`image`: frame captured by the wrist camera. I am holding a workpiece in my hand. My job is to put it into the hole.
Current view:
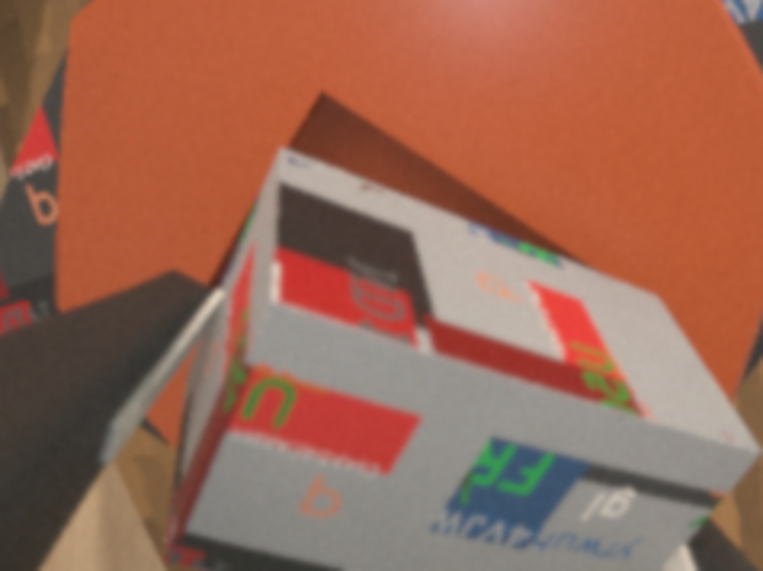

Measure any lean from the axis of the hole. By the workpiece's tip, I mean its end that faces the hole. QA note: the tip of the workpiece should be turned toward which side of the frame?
Right

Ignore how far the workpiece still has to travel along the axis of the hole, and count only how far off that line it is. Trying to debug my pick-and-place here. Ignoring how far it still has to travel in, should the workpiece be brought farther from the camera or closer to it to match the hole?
Farther

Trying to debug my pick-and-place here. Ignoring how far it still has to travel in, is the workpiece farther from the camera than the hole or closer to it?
Closer

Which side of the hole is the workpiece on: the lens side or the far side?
the lens side

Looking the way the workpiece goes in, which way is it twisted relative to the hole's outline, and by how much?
Counterclockwise, 7°

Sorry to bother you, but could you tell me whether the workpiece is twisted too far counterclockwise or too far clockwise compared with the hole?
Counterclockwise

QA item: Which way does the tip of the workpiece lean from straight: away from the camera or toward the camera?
The tip leans 8° toward the camera.

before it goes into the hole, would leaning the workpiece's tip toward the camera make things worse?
yes

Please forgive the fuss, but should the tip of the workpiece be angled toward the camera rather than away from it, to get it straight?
No

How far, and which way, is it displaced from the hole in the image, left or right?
0.8 mm right
